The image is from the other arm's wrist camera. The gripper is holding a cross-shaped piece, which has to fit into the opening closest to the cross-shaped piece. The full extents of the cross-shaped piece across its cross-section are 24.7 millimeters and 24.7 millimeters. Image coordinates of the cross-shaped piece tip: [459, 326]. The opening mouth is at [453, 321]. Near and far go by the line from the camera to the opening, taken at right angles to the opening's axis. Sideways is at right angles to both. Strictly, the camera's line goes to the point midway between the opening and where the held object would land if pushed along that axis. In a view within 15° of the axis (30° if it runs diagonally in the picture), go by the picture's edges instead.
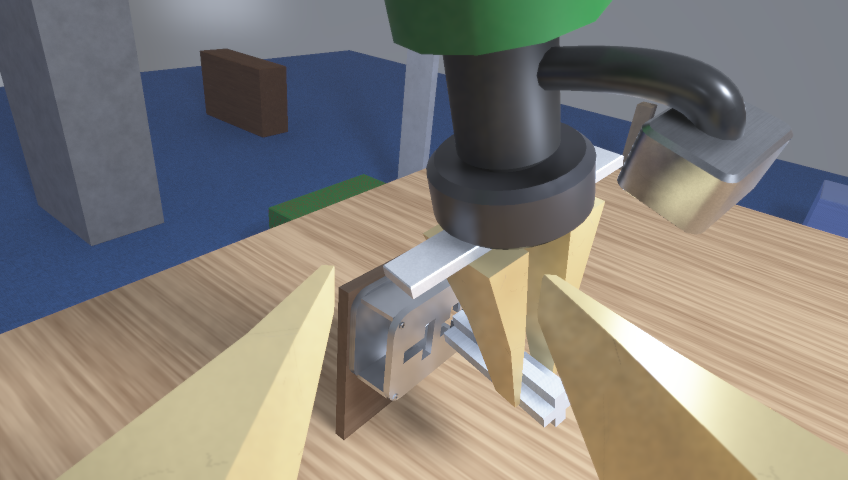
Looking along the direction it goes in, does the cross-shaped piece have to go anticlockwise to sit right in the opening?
No

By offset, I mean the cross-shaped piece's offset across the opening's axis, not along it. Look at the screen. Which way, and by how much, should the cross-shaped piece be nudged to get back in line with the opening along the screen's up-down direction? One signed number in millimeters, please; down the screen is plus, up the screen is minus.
-1.3 mm

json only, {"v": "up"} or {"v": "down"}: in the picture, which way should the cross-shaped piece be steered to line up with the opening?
{"v": "up"}

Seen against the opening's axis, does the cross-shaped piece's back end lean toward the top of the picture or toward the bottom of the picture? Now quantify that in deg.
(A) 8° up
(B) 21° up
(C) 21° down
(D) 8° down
D

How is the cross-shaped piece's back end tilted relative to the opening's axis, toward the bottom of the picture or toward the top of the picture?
down

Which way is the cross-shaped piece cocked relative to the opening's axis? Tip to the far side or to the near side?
far side

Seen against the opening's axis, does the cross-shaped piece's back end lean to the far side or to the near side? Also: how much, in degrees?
13° to the near side
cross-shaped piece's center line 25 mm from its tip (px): [486, 348]
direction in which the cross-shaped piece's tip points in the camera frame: [-0.59, -0.40, 0.70]
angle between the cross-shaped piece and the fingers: 90°
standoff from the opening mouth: 5.3 mm
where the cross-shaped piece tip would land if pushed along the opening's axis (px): [452, 322]
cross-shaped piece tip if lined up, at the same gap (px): [460, 324]
